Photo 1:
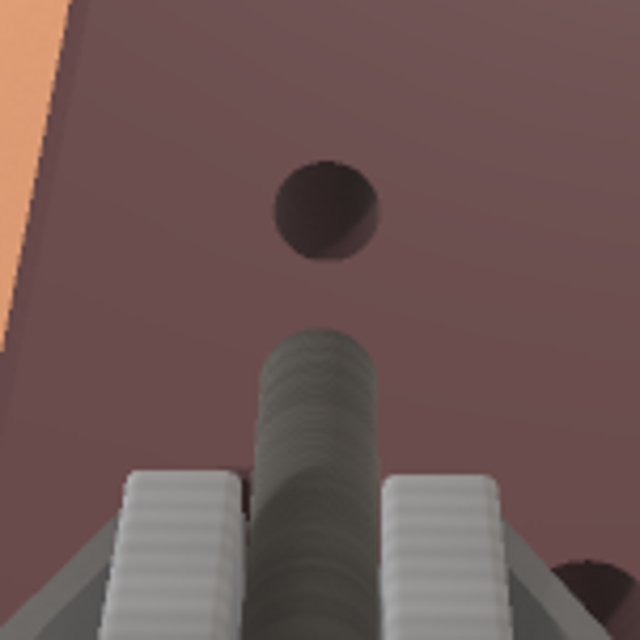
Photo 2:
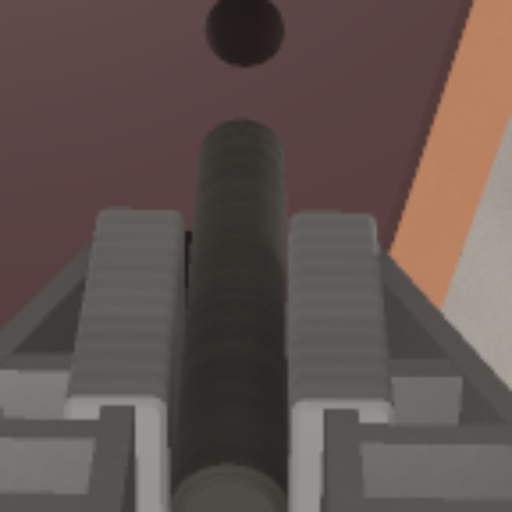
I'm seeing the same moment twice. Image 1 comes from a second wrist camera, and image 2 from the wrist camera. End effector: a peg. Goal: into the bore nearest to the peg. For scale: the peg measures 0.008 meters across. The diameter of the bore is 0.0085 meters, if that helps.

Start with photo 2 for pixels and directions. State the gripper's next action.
It's lined up and straight, so guide it straight in.
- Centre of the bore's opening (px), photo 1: x=326, y=212
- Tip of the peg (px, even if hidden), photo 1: x=319, y=376
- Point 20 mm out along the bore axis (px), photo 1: x=323, y=315
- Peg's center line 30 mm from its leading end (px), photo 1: x=311, y=598
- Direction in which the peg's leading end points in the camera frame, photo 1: [-0.01, -0.53, 0.85]
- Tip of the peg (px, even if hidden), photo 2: x=241, y=155
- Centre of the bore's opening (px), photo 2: x=244, y=30
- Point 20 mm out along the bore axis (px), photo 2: x=241, y=108
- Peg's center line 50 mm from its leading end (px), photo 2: x=230, y=473
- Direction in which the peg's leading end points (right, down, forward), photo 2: [-0.01, -0.53, 0.85]
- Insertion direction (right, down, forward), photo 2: [-0.01, -0.53, 0.85]
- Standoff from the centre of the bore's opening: 30.3 mm
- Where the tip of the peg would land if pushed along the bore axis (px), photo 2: x=246, y=30
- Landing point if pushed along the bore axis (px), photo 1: x=325, y=212
